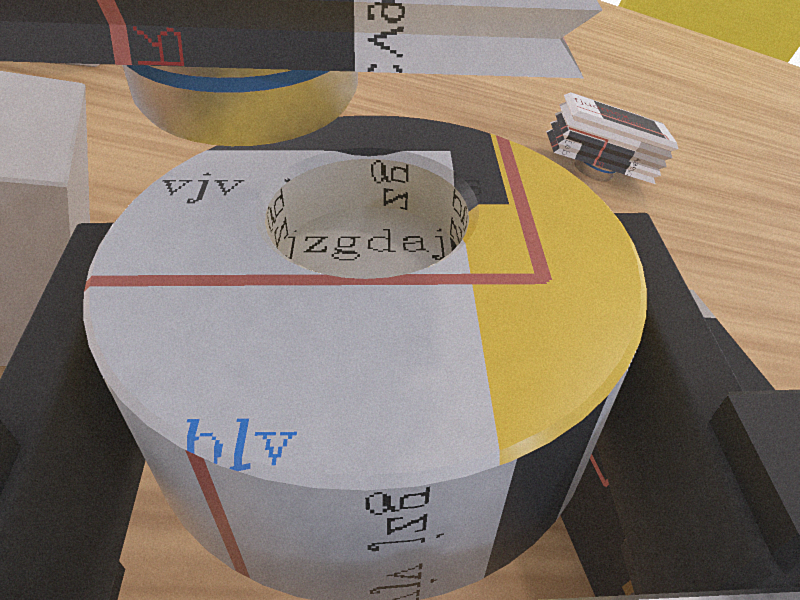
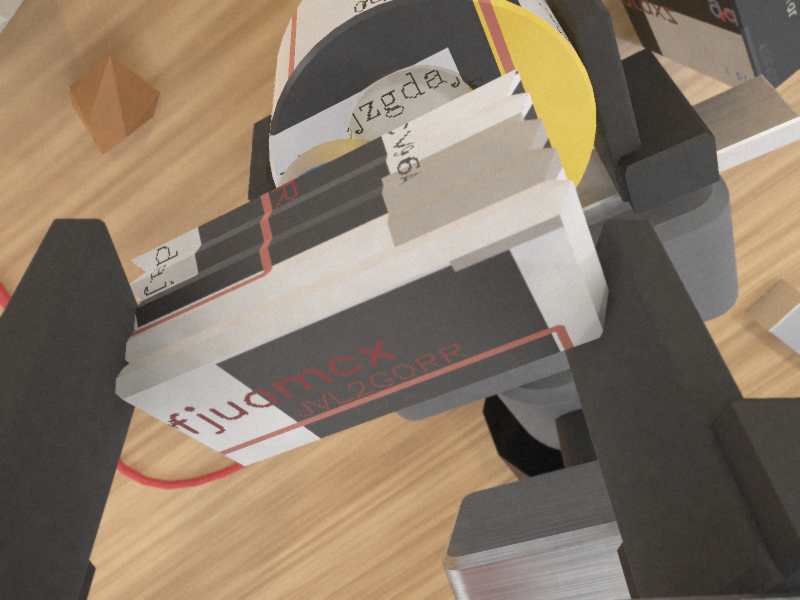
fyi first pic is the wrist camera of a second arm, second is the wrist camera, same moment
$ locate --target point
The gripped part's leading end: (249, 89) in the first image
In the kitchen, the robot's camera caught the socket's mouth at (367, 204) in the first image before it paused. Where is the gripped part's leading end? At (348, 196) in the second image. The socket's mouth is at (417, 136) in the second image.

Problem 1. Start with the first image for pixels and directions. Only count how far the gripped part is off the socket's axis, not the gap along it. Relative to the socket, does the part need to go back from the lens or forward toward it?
Forward toward the lens, 4.7 mm.

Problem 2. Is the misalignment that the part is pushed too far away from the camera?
Yes

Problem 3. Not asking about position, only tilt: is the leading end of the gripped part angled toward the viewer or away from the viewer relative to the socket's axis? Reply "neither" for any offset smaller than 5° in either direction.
neither

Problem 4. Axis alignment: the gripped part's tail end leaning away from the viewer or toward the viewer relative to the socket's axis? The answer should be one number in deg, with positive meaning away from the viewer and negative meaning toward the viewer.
-3

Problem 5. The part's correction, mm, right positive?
11.2 mm

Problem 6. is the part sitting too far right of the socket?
no
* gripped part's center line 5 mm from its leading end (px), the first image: (241, 39)
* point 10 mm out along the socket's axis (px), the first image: (365, 120)
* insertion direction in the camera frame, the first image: [-0.02, 0.72, 0.69]
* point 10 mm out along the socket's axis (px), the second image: (425, 173)
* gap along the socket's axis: 0.0118 m
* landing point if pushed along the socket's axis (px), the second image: (346, 152)
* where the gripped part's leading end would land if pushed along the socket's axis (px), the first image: (265, 188)
